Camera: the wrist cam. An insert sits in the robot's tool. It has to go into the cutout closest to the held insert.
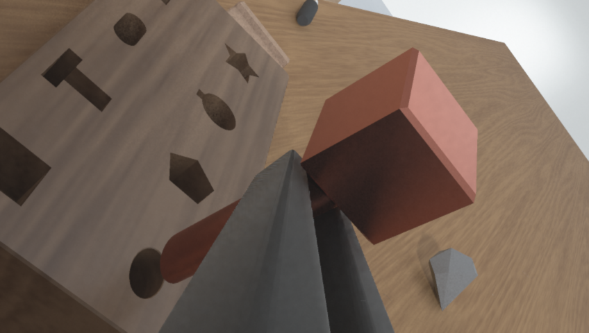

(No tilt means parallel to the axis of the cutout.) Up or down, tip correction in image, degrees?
Down 6°
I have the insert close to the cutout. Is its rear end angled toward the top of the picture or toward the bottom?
Bottom
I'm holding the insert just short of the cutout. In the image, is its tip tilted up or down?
Up
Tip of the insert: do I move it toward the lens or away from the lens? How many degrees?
Toward the lens, 6°
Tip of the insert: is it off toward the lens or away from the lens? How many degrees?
Away from the lens, 6°
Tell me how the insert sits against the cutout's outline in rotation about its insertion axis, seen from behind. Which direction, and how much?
Clockwise, 2 degrees
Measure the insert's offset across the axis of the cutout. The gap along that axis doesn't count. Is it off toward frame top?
No
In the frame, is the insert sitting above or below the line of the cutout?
Below
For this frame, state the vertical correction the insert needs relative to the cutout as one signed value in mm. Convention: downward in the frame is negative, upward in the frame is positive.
+1.5 mm
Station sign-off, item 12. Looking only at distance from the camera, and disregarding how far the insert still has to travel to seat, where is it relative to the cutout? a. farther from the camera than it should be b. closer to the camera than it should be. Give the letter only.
b
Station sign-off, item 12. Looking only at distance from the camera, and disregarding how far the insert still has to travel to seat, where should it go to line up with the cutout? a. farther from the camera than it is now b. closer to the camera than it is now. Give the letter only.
a
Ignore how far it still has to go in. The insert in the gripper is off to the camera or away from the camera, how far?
To the camera, 1.4 mm.
